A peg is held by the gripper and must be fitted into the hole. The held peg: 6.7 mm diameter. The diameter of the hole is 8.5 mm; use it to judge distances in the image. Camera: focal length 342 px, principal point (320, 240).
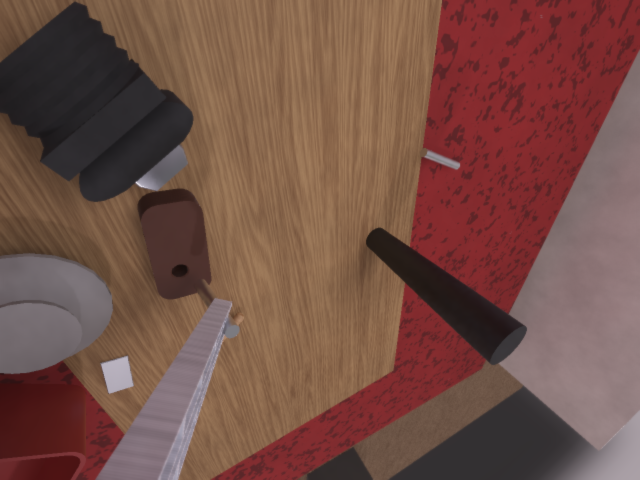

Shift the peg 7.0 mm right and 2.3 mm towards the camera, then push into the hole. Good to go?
Not yet. That move goes the wrong way. Swing the peg's tail end 6.2 degrees left and 6.0 degrees away from the camera, pivoting on its tip. Shift the peg 7.0 mm left and 2.3 mm towards the camera. Then push it straight in.
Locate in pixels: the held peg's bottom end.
(200, 284)
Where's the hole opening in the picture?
(180, 271)
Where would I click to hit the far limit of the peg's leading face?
(201, 289)
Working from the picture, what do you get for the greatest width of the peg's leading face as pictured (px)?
13 px
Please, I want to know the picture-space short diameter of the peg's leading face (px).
10 px
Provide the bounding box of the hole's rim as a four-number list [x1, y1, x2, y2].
[172, 265, 188, 277]
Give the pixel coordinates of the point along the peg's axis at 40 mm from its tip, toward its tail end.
(228, 325)
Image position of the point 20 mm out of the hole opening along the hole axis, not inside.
(188, 293)
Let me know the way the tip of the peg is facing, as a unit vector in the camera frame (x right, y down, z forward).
[-0.58, -0.37, 0.73]
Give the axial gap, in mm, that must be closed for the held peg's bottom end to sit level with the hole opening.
13.9 mm
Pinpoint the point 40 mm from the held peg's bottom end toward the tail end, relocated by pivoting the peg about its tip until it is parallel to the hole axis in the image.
(221, 336)
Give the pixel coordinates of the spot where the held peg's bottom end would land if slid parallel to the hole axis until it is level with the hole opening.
(194, 269)
